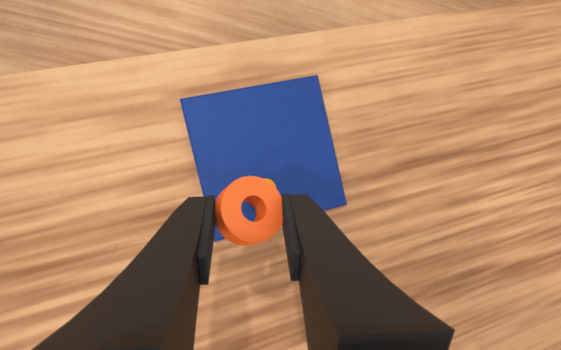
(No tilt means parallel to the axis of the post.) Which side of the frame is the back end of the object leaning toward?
Right

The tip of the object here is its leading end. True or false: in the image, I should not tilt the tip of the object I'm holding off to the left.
True

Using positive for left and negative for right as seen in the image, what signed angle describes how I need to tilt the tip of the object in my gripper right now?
-10°

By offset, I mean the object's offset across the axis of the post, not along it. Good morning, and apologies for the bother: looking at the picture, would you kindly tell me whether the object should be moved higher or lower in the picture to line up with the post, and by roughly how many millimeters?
Higher, by 7.7 mm

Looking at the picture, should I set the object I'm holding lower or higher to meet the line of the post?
higher

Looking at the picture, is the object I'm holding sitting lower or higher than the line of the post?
lower

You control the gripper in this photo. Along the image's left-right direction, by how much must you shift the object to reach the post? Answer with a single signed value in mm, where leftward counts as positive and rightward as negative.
-8.7 mm

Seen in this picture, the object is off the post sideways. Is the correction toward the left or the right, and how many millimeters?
Toward the right, 8.7 mm

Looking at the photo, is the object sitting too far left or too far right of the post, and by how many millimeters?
Too far left, 8.7 mm

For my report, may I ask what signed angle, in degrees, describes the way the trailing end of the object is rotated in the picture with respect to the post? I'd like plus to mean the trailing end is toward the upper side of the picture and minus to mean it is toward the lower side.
+15°

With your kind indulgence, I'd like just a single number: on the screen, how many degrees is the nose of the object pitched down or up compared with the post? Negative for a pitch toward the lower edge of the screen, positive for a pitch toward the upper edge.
-15°

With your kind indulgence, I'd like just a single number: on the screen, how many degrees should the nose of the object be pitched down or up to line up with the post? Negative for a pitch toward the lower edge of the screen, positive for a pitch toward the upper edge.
+15°
